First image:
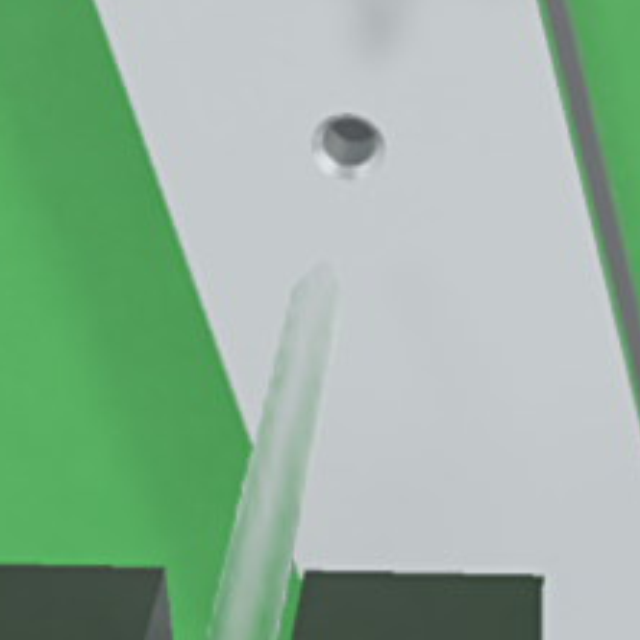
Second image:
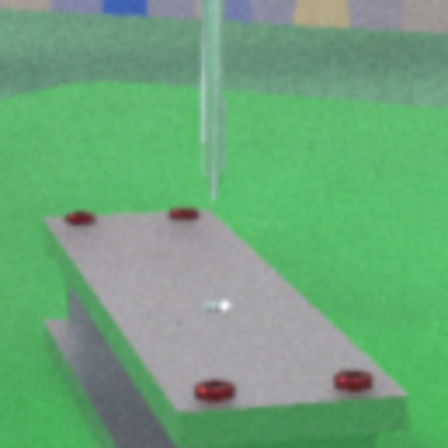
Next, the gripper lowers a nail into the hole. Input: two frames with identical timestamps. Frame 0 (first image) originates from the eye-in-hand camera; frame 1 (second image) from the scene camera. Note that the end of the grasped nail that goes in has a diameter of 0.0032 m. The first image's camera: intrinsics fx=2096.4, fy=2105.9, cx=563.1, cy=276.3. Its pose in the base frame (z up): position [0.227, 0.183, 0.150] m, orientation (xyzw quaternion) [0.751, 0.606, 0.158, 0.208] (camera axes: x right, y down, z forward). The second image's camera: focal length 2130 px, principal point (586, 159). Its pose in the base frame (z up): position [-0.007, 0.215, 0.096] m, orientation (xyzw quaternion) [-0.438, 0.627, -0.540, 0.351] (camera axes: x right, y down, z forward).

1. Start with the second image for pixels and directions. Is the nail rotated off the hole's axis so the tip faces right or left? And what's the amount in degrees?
right, 0.8°

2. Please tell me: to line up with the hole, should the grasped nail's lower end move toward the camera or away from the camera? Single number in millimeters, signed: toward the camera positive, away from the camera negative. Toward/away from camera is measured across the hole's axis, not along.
+0.2

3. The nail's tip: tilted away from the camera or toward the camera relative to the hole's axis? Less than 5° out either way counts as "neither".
neither

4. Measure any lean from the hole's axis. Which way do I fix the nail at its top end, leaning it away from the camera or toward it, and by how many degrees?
Away from the camera, 2.8°
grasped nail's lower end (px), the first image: (324, 263)
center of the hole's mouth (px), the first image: (348, 147)
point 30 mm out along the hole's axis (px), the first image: (293, 390)
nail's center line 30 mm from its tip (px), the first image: (263, 542)
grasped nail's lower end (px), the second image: (214, 199)
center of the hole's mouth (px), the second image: (214, 306)
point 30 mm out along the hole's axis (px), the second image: (215, 97)
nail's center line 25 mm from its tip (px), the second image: (212, 24)
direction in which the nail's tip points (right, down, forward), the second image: [-0.03, 0.98, 0.22]
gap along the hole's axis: 15.4 mm
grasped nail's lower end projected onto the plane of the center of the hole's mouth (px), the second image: (213, 305)
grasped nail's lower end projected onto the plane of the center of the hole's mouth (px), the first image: (350, 150)

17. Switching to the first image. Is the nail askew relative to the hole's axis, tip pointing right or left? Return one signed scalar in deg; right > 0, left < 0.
-0.1

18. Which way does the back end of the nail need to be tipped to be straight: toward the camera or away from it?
The back end needs to be tipped away from the camera.

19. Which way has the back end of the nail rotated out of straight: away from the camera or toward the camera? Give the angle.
Toward the camera, 2.9°
